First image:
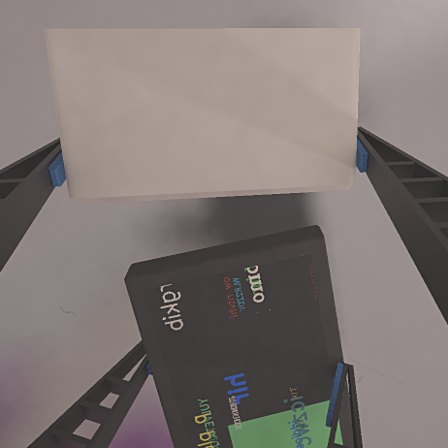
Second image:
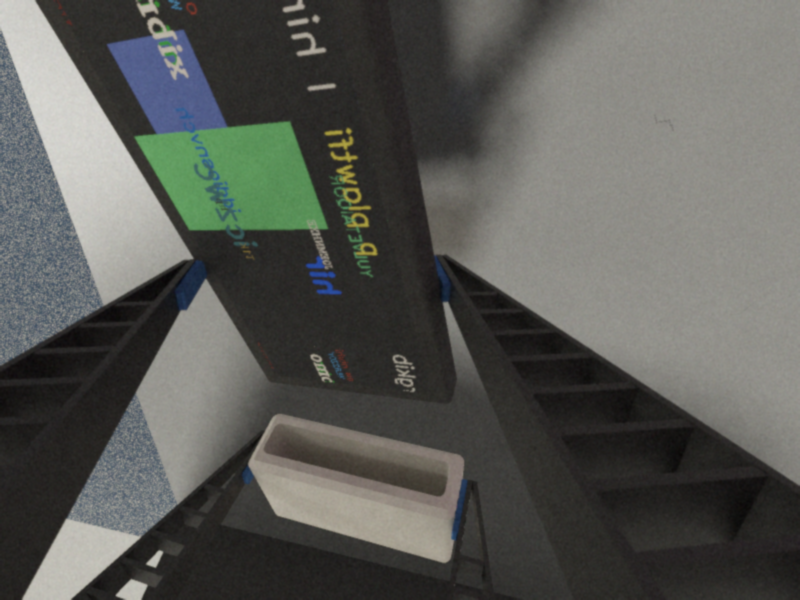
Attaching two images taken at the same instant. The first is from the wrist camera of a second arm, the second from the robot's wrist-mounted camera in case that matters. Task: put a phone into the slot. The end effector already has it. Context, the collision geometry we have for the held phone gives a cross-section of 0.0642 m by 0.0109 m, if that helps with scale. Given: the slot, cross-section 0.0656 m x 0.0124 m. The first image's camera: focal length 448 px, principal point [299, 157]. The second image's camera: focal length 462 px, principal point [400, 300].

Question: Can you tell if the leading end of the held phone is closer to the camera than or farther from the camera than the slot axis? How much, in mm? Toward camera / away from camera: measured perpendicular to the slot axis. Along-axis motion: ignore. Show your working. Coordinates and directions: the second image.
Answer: The second image: leading end at [358, 379], slot at [354, 457]
The first image: leading end at [226, 249], slot at [220, 185]
Let g be the gap along the axis, d the offset away from the second image's camera, and s the offset to the right in the second image
s ≈ 6.5 mm
In the second image it looks 23.0 mm out along the axis: 0.48 g + 0.88 d - 0.03 s = 23.0
In the first image it looks 21.1 mm out along the axis: 0.95 g - 0.27 d - 0.17 s = 21.1
Solving: g = 26.7 mm, d = 11.8 mm
Final answer: Farther, 11.8 mm
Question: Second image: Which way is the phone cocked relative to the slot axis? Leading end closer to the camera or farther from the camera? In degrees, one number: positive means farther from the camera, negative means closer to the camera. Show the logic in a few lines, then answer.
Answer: Leading end at [358, 379]
50 mm back along its center line: [309, 259]
If it were straight, that would be at [337, 260]
The difference has a component of 7.7 px farther from the camera
At about 2.39 px/mm, that's 7.7 / 2.39 = 3.2 mm
Its rear end leans asin(3.2 / 50) = 4° that way, so its leading end points closer to the camera
Final answer: -4
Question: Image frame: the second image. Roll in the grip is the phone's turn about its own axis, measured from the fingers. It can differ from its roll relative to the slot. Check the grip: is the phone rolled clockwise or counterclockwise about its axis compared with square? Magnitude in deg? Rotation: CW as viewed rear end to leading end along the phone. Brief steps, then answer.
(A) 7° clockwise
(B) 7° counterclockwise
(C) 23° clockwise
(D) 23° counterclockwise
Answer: Across its leading end, its midline runs from [276, 370] to [452, 390]
Square in the fingers, that would run from [266, 400] to [452, 359]
So it's rolled about 23° clockwise
Final answer: C
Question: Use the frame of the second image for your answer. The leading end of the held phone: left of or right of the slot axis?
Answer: Right
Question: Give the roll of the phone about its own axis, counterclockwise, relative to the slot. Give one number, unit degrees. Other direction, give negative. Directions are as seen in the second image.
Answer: 0
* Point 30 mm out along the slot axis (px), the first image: [225, 280]
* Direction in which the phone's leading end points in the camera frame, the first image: [-0.16, -0.95, -0.27]
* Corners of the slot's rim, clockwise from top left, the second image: [277, 422], [451, 463], [443, 498], [261, 452]
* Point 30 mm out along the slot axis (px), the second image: [343, 408]
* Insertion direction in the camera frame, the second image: [0.05, 0.72, 0.69]
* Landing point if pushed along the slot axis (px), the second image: [366, 424]
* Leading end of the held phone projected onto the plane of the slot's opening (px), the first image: [222, 171]
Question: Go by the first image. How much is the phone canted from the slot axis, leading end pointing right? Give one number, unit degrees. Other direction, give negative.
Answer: -9
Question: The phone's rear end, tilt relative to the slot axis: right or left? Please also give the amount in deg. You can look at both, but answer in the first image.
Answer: Right, 9°
